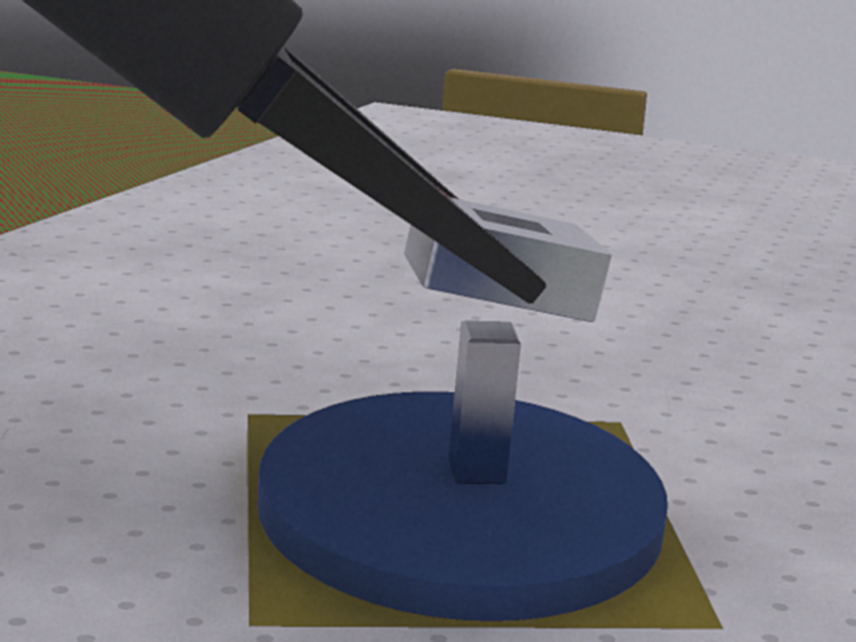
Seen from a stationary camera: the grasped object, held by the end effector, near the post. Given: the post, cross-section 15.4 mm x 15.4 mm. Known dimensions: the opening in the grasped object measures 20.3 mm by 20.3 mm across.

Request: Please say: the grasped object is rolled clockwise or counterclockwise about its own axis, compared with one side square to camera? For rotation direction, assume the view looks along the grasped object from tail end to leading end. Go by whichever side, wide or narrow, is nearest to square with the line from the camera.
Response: Counterclockwise

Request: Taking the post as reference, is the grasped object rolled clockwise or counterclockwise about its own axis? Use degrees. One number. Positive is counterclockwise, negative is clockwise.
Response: -0.4

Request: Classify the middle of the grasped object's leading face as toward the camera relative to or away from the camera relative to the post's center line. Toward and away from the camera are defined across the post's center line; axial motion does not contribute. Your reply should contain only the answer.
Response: Toward

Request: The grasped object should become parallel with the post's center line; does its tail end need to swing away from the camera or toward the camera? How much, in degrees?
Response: Toward, 10.6°

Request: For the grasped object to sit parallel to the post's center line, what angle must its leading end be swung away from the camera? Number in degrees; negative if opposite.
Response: 10.6

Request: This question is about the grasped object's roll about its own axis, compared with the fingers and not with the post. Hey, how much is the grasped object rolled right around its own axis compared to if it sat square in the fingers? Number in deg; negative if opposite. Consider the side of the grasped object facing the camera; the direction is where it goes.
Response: 0.0
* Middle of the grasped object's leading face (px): x=495, y=286
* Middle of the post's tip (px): x=490, y=329
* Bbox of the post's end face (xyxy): [464, 320, 517, 339]
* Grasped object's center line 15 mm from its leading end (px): x=508, y=235
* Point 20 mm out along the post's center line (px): x=497, y=264
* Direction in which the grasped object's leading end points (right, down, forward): [-0.23, 0.95, 0.20]
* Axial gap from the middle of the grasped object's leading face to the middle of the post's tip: 13.9 mm
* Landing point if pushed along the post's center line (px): x=491, y=332
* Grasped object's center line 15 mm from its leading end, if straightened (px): x=500, y=236
